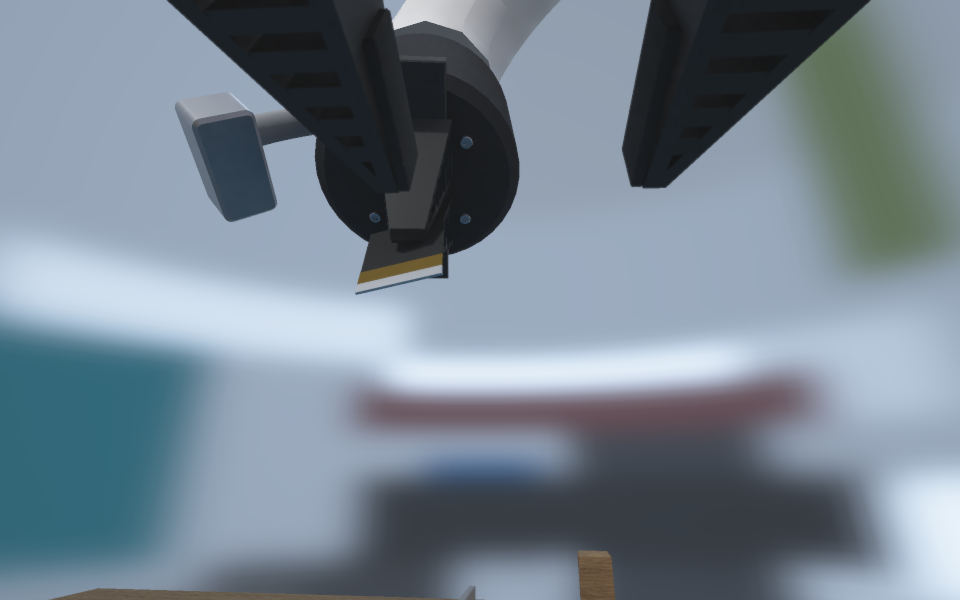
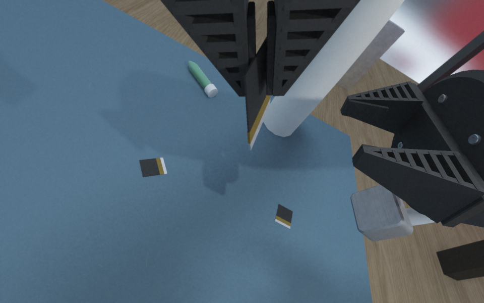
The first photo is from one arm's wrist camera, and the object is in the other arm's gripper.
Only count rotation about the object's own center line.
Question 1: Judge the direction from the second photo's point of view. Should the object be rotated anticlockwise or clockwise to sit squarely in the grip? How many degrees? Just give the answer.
Anticlockwise, 17°
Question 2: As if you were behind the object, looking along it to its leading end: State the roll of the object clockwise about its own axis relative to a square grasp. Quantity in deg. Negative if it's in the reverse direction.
17
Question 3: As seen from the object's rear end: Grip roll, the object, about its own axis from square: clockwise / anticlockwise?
Clockwise
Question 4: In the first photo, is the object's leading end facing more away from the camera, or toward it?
Toward
